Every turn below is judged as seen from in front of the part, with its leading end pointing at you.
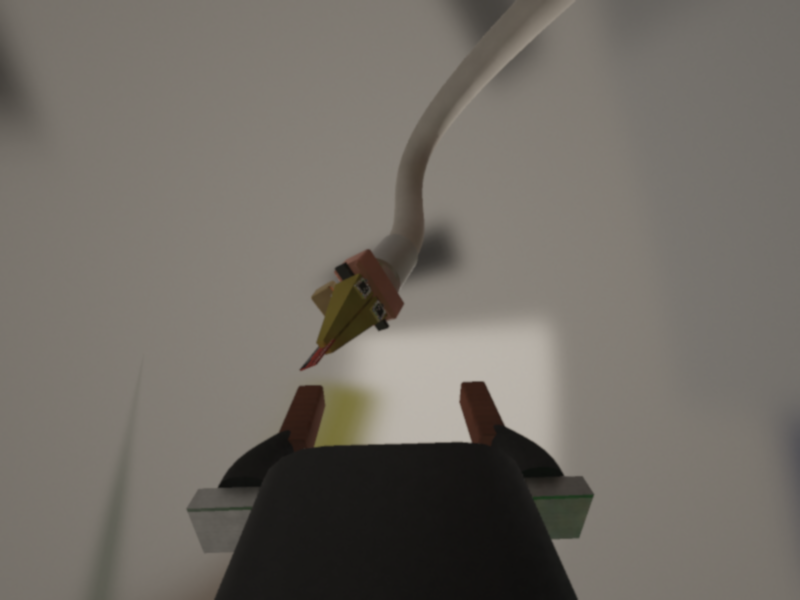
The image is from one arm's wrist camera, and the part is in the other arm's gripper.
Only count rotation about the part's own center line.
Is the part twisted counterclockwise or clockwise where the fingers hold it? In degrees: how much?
counterclockwise, 6°
